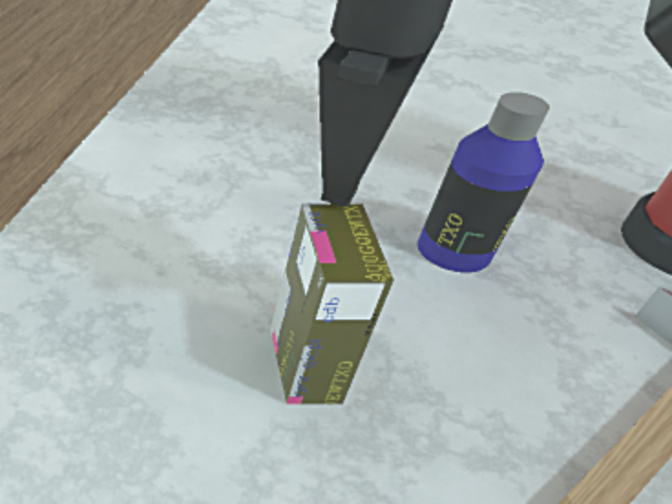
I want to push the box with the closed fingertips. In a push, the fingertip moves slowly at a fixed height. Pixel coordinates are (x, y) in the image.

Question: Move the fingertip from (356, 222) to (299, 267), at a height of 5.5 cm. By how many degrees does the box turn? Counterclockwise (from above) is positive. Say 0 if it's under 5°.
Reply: 25
